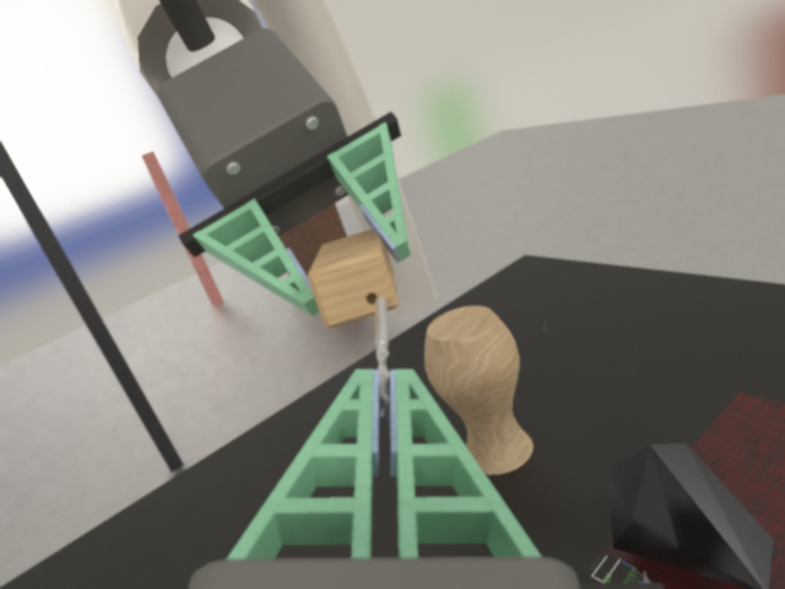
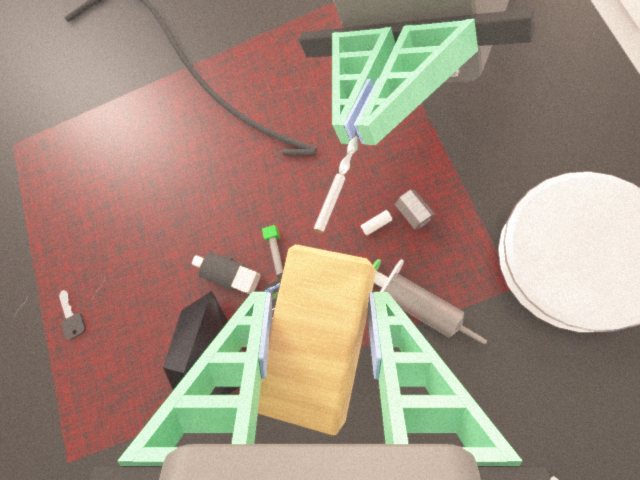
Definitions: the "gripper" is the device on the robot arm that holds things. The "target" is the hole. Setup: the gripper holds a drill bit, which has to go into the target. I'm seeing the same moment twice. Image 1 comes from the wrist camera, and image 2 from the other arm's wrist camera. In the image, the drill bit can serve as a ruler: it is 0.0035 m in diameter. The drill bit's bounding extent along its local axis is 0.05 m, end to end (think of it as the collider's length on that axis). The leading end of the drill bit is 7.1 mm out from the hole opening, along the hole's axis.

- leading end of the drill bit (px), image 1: (380, 301)
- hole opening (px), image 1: (371, 299)
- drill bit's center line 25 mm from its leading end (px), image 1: (382, 352)
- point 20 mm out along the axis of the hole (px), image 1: (371, 318)
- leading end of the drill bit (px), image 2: (318, 231)
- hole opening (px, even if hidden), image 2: (322, 253)
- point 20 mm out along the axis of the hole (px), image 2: (335, 195)
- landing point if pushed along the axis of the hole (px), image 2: (313, 251)
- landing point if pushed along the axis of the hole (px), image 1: (380, 295)
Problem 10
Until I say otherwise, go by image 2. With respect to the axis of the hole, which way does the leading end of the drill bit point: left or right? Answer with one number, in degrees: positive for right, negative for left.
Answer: -9
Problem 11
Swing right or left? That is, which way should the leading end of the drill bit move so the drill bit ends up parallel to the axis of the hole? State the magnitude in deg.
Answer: 9° right
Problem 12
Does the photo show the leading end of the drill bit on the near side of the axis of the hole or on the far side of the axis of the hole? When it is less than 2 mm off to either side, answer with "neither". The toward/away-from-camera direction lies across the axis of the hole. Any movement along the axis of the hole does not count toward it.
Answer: neither
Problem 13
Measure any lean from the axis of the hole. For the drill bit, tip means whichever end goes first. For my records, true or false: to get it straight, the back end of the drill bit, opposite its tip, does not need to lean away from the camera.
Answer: True
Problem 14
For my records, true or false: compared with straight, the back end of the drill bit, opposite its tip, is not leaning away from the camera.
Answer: False
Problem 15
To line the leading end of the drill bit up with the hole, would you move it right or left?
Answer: right
